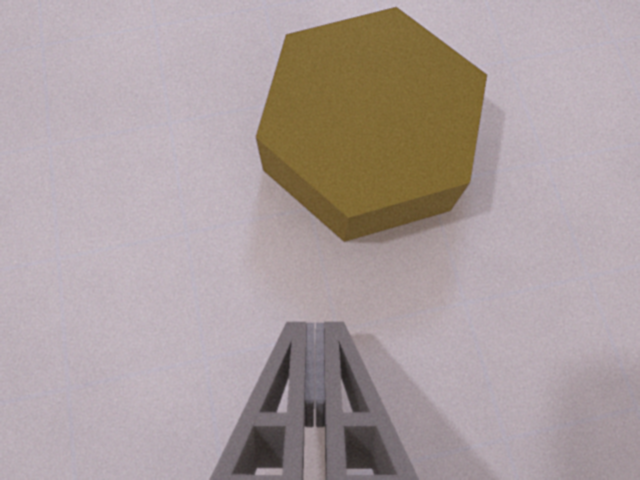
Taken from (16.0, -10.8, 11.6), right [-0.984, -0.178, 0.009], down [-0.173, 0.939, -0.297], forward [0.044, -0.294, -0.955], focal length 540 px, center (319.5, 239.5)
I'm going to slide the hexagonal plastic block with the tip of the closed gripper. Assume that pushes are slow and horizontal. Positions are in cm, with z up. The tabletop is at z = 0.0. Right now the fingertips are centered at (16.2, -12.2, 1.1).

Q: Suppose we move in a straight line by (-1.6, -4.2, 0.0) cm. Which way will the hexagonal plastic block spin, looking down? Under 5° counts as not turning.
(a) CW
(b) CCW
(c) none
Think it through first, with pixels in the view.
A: The push goes from (315, 334) to (422, 154).
In the view, it goes mostly up.
The center of mass is at (370, 124). Projected to the push's height, it's at (371, 118).
The push's line passes right of the center of mass.
Pushing up, right of the center of mass, turns it counterclockwise.
Answer: b
